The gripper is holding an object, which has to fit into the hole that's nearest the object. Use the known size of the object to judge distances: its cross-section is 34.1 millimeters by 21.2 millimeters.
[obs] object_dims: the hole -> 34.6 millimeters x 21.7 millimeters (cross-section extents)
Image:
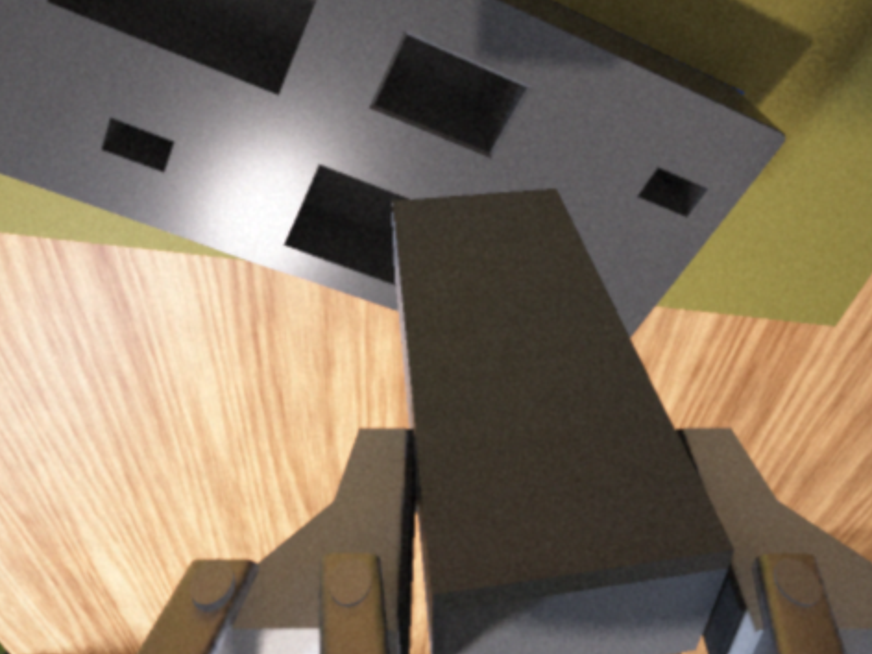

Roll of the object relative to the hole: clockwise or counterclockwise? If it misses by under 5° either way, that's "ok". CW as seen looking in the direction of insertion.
counterclockwise
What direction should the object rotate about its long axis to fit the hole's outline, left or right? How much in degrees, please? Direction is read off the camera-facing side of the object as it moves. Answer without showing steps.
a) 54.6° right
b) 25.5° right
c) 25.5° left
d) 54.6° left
b
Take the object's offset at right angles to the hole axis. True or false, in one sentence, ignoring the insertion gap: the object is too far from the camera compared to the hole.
True, it is too far from the camera.
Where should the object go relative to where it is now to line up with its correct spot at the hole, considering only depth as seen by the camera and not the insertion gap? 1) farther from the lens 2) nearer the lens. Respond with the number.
2
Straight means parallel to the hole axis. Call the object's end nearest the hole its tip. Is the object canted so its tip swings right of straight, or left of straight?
Left
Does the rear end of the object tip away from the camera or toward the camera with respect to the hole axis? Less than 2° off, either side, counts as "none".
away
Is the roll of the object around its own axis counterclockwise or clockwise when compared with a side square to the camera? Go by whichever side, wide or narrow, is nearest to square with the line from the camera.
clockwise
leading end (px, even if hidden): [473, 231]
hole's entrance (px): [450, 97]
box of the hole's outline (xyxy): [373, 35, 527, 154]
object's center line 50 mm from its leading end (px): [530, 445]
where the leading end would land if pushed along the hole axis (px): [464, 141]
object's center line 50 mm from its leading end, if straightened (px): [493, 436]
